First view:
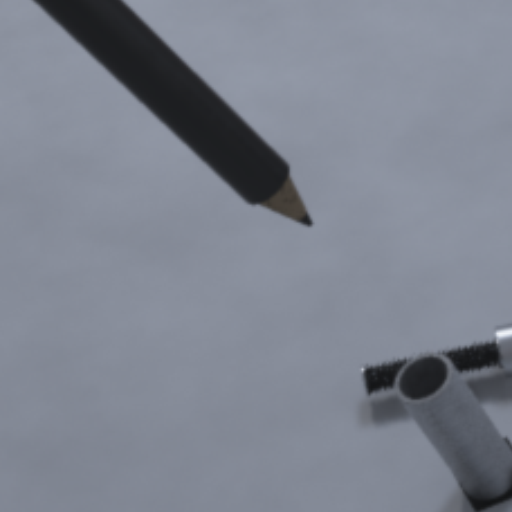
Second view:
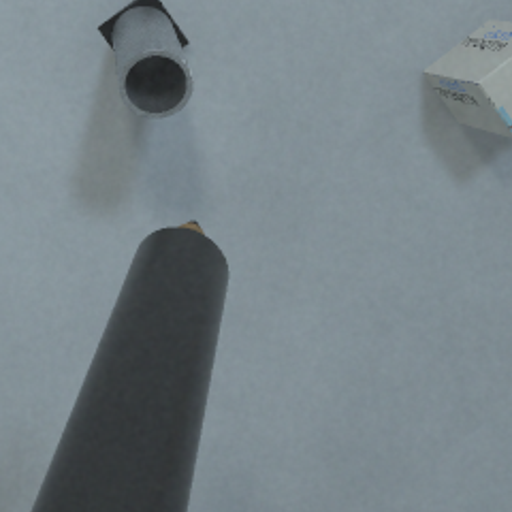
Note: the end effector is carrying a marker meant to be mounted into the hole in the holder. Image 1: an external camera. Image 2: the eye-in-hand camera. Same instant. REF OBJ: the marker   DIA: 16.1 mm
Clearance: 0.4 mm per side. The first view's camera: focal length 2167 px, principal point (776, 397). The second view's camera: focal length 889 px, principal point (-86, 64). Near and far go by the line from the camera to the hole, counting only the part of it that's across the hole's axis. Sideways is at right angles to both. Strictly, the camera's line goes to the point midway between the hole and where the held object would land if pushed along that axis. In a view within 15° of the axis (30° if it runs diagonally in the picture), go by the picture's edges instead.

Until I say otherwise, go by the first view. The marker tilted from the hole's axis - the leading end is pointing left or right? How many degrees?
9.4° right

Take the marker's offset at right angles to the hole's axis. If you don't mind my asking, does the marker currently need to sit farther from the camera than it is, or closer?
farther

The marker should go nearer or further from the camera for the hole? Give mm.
Further, 3.4 mm.

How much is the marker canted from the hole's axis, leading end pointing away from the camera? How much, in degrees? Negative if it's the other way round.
-9.1

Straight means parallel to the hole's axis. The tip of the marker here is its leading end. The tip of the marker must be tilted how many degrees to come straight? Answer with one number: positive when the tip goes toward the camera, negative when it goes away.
-9.1°
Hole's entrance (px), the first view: (423, 377)
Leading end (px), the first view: (310, 224)
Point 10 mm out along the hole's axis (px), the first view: (410, 359)
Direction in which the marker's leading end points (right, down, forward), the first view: [0.49, 0.56, 0.67]
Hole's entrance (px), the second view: (155, 84)
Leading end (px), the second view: (193, 224)
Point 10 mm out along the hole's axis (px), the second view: (158, 95)
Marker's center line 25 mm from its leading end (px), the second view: (176, 283)
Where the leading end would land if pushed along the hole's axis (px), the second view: (159, 96)
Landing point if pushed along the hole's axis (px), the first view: (424, 386)

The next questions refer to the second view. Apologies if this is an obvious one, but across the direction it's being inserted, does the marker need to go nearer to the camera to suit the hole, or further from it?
nearer

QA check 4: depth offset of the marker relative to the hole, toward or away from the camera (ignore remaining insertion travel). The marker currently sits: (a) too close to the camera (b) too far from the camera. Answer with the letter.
b
